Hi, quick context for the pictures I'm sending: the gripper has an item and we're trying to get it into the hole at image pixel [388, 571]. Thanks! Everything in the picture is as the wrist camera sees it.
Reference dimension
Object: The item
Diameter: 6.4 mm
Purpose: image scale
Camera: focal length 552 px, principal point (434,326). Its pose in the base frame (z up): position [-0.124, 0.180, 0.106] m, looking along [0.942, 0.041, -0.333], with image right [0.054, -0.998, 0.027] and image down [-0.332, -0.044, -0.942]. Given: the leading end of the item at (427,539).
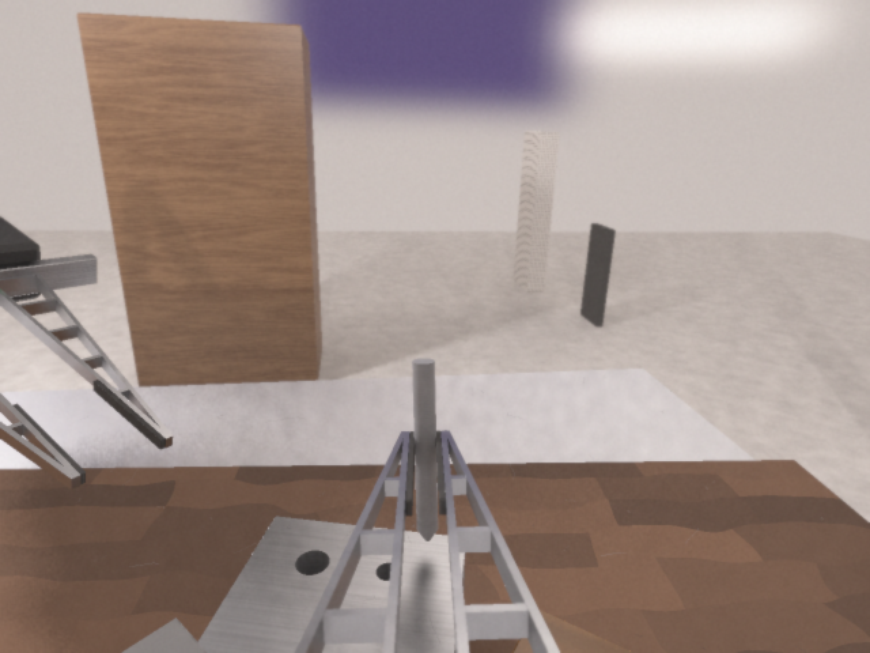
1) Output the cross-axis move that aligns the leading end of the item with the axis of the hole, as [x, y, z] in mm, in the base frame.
[-9.2, 10.7, 0.0]
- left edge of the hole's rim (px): (375,571)
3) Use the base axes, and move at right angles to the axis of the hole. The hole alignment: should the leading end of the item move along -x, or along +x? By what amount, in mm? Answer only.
9.2 mm -x
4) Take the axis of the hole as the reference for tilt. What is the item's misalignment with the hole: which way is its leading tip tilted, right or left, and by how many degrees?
Right, 2 degrees
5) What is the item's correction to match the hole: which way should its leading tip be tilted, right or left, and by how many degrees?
Left, 2 degrees
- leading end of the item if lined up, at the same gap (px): (388,559)
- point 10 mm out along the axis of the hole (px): (388,543)
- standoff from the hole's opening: 4.2 mm
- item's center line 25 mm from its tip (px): (425,462)
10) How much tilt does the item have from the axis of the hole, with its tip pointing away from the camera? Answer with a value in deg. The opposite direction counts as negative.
-8
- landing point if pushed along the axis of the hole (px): (427,551)
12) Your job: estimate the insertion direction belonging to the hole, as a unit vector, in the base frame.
[0.00, 0.00, -1.00]
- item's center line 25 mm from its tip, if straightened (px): (429,468)
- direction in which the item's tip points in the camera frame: [0.02, 0.98, 0.20]
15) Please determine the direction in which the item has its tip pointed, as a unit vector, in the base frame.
[-0.14, -0.05, -0.99]
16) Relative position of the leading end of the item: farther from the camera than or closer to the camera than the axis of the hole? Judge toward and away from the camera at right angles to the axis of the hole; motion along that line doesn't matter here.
farther
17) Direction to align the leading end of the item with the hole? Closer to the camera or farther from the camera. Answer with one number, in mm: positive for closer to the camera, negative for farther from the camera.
8.2
